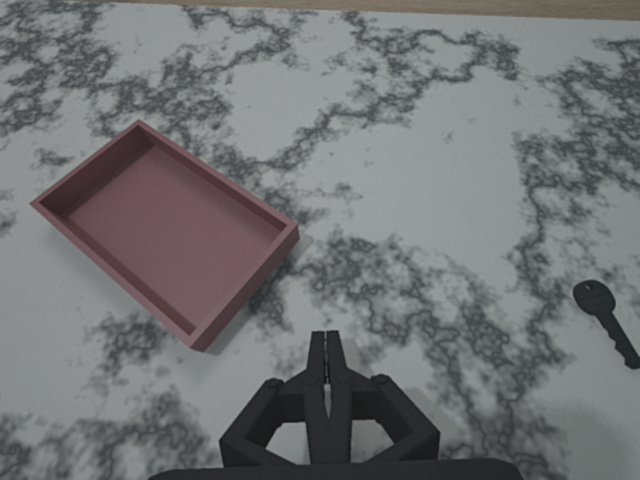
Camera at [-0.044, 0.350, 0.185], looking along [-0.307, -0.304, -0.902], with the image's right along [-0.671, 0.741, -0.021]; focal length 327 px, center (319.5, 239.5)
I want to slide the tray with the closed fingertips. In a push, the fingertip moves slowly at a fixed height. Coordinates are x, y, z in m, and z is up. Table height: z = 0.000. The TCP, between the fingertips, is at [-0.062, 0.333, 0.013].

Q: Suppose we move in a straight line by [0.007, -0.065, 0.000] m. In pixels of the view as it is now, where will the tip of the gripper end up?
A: [231, 271]

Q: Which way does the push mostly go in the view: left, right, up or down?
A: left

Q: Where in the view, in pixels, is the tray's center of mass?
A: [169, 224]

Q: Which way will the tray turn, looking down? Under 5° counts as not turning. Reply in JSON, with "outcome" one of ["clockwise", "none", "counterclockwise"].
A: {"outcome": "none"}

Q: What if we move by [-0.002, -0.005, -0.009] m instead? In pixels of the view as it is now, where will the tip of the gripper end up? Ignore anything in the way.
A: [321, 336]

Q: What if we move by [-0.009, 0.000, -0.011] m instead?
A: [336, 333]
